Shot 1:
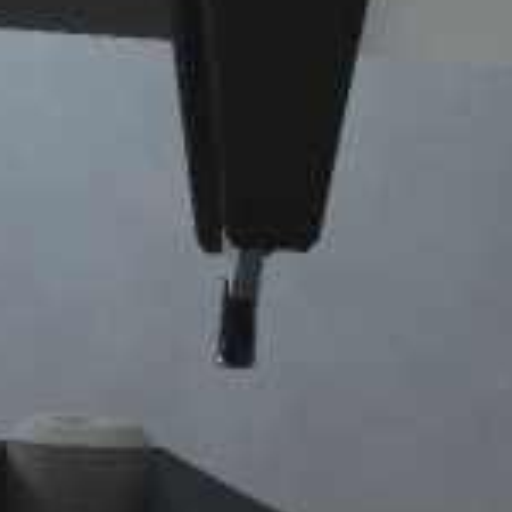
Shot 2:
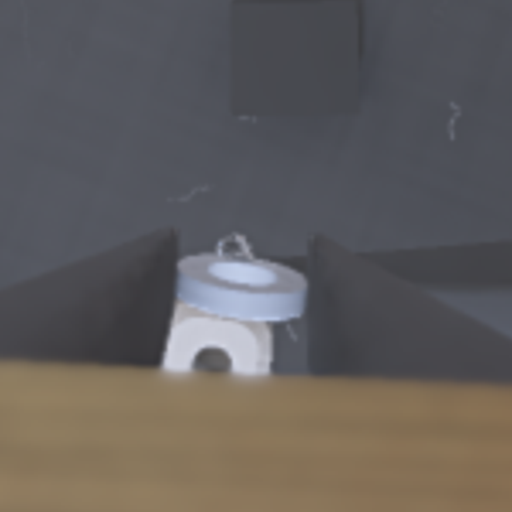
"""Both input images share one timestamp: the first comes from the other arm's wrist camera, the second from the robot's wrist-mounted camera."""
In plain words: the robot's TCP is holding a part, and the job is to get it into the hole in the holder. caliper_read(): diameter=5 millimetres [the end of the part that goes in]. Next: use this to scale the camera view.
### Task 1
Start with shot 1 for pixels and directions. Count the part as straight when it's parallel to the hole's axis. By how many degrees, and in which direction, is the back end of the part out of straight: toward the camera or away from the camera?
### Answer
5°, toward the camera
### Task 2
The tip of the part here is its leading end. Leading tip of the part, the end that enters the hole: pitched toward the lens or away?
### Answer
Away
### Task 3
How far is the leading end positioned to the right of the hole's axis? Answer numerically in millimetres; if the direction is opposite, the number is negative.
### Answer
18
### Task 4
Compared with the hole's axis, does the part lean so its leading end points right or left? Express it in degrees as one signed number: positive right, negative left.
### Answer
-1
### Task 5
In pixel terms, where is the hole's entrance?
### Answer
(79, 419)
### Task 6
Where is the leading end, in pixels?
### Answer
(235, 365)
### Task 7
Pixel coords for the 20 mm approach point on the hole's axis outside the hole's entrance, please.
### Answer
(88, 247)
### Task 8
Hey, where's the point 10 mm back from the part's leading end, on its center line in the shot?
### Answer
(240, 279)
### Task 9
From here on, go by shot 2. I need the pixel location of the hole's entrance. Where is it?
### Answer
(212, 367)
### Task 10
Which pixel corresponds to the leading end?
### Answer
(234, 252)
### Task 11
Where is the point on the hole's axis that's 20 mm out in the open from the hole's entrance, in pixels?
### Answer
(203, 428)
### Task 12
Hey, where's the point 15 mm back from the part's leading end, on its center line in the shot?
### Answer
(240, 285)
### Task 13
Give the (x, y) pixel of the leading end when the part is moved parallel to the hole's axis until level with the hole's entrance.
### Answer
(236, 239)
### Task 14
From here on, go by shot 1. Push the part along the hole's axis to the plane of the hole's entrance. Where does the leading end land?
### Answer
(233, 428)
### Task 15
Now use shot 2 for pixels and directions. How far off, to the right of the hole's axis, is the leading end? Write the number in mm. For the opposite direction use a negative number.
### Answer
1
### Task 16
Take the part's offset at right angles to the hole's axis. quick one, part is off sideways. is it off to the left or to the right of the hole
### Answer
to the right
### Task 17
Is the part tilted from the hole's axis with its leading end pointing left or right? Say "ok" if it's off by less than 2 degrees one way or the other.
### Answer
Left
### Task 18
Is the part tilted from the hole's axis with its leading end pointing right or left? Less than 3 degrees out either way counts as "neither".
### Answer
Left
